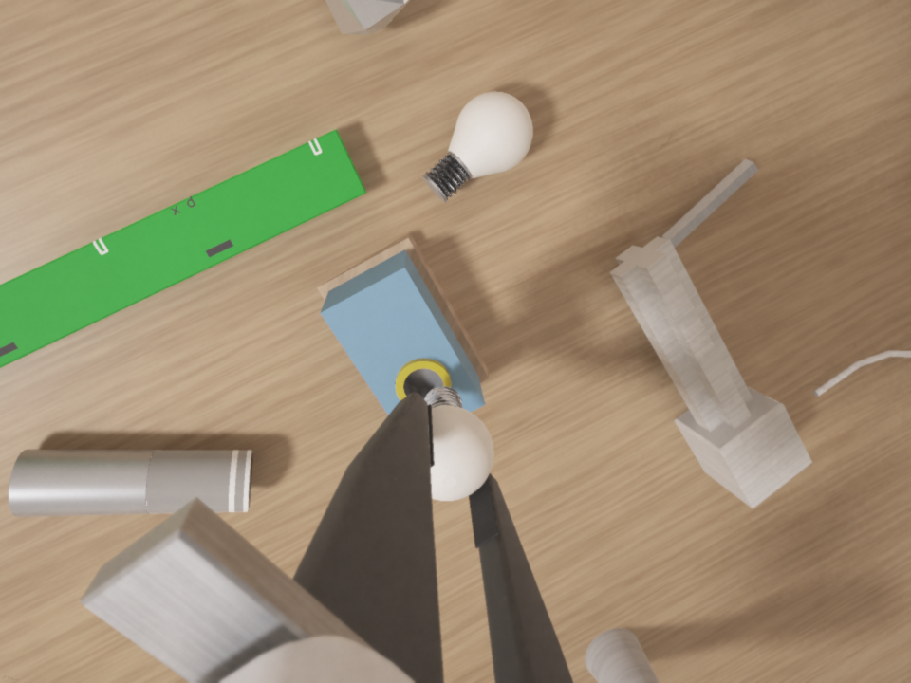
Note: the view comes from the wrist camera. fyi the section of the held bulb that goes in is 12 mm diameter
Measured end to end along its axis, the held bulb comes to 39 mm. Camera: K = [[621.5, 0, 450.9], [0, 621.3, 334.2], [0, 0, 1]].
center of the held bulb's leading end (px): [442, 401]
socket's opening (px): [423, 386]
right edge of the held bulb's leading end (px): [461, 400]
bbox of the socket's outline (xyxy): [403, 368, 443, 404]
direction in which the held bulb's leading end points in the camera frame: [-0.06, -0.41, 0.91]
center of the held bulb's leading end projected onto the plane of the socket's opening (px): [440, 384]

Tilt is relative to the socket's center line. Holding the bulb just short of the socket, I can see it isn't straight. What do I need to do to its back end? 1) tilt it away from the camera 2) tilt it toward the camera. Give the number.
2

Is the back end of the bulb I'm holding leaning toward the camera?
No.

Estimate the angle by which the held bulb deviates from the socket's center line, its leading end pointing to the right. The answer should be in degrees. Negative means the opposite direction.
1

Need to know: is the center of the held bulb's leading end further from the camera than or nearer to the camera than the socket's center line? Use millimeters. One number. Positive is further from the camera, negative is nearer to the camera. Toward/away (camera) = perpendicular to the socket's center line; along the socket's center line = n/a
-0.4

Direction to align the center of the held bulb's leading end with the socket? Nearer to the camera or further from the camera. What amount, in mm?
further, 0.4 mm

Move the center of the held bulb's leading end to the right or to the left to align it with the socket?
left
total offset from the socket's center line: 5.8 mm
